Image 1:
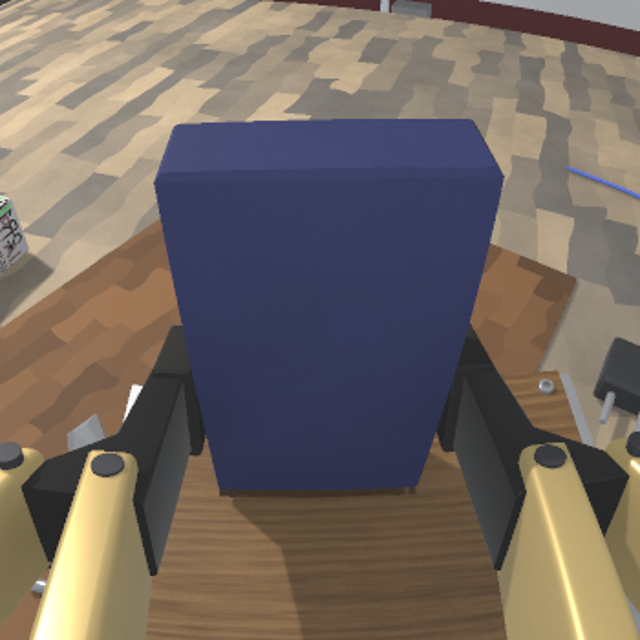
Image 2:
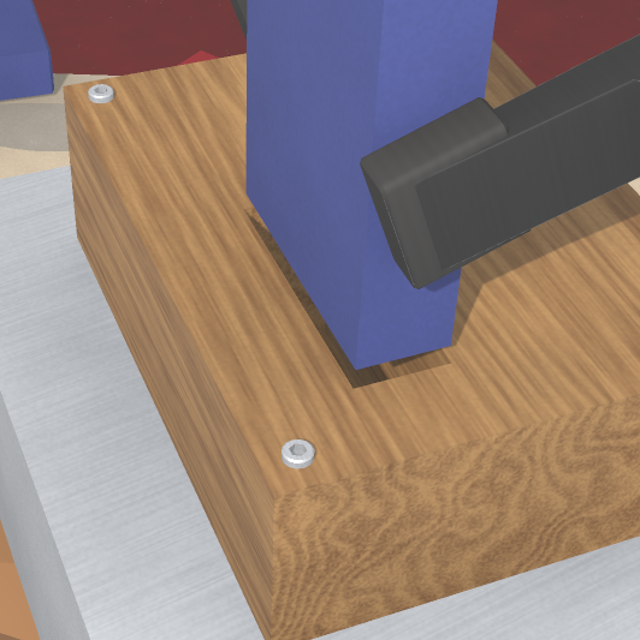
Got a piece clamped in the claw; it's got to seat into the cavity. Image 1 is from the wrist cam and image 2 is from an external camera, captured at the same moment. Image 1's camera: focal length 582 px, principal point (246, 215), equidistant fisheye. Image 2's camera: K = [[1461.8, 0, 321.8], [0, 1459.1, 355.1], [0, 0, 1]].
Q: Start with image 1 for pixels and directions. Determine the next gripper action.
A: It's lined up and straight, so slide it straight in.
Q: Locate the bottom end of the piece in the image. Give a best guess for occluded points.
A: (318, 463)
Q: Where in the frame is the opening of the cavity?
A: (317, 468)
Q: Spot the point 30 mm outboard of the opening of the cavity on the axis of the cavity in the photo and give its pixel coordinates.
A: (321, 394)
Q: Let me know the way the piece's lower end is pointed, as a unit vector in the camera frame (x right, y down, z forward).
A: [0.07, 0.80, 0.59]
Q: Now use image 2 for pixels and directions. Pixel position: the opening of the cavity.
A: (341, 281)
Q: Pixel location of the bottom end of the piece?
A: (342, 269)
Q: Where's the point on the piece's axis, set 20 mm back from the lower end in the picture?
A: (349, 161)
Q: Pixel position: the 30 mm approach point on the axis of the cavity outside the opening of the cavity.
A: (352, 116)
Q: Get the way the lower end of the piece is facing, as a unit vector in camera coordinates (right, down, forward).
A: [-0.04, 0.74, 0.68]
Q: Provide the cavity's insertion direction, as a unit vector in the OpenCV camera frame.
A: [-0.04, 0.74, 0.68]
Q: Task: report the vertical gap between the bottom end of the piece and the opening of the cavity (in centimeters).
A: 0.2
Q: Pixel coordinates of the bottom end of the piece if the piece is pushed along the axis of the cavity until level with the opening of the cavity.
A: (341, 281)
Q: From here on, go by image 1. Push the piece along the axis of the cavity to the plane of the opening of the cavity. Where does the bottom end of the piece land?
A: (317, 468)
